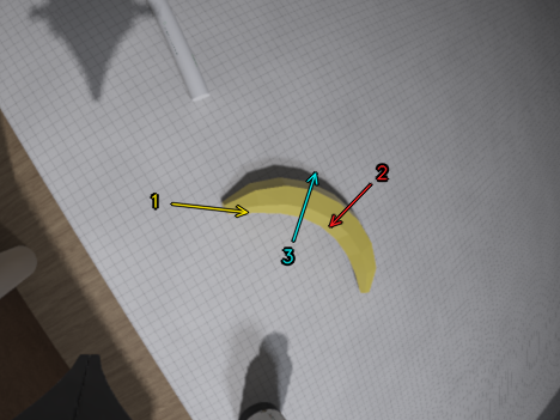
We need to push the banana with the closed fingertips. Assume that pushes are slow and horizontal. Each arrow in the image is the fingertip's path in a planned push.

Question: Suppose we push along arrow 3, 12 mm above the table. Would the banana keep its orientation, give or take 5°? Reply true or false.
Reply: false
